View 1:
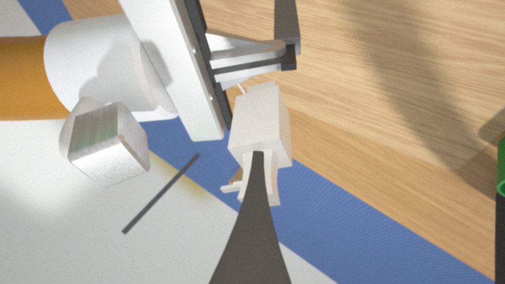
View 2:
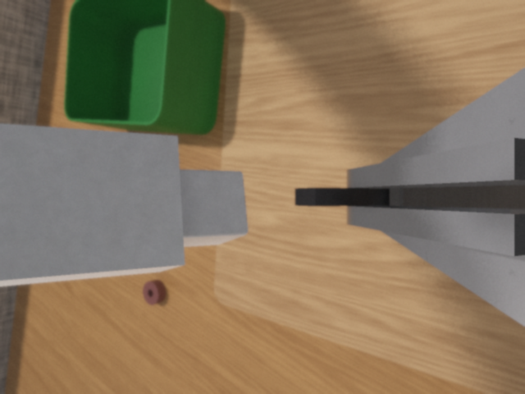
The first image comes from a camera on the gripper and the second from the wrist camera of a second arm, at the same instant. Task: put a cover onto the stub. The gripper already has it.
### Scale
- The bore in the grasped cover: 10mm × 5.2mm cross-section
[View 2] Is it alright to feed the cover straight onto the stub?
No. Twist the cover 13 deg clockwise, as seen from its tail end. Move the cover 2.8 mm toward the top of the picture and 13.5 mm further from the camera. Then guide it straight on.

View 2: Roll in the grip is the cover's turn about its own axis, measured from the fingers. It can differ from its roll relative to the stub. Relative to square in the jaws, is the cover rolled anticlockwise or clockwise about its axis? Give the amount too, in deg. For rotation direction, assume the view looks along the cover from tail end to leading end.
Anticlockwise, 23 deg

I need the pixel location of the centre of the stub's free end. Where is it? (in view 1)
[288, 67]

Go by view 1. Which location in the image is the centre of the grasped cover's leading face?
[264, 91]

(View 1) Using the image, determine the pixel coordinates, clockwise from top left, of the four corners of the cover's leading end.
[246, 87], [275, 79], [281, 95], [254, 102]

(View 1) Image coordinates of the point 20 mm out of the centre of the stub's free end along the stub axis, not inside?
[290, 87]

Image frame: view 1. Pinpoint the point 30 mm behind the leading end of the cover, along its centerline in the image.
[262, 133]

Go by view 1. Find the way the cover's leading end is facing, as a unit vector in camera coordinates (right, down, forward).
[0.04, -0.76, 0.65]

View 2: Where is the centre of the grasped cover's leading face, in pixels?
[230, 210]

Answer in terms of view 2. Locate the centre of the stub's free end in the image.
[304, 196]

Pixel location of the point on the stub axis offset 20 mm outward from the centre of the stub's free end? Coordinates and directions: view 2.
[227, 196]

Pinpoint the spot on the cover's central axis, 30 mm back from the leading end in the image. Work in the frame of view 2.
[35, 214]

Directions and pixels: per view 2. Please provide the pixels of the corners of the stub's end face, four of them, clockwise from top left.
[294, 188], [315, 187], [315, 206], [294, 205]

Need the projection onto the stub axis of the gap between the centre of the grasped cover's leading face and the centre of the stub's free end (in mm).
24.7 mm

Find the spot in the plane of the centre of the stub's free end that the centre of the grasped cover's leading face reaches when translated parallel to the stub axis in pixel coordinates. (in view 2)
[339, 208]

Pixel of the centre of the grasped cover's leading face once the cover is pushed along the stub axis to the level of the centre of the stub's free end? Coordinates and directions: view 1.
[265, 65]

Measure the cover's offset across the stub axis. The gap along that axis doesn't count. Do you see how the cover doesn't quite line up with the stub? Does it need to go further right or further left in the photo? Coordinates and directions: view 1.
It needs to go further right.

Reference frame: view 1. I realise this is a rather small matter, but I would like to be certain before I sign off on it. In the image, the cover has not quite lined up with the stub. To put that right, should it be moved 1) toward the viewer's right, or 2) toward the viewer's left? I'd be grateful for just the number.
1
